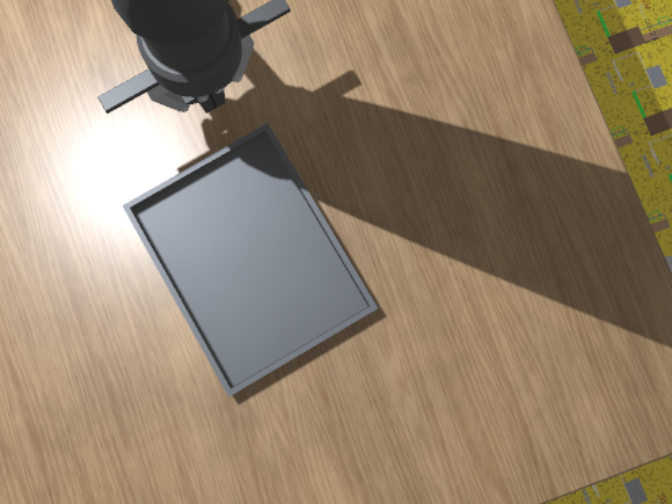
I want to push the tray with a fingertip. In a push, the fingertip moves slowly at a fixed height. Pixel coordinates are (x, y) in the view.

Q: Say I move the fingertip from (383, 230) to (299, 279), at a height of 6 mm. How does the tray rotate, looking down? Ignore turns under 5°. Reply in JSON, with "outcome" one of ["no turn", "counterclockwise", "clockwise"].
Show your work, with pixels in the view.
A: In the view, it goes mostly left.
The center of mass is at (249, 257).
The push's line passes below the center of mass.
Pushing left, below the center of mass, turns it clockwise.
Answer: {"outcome": "clockwise"}
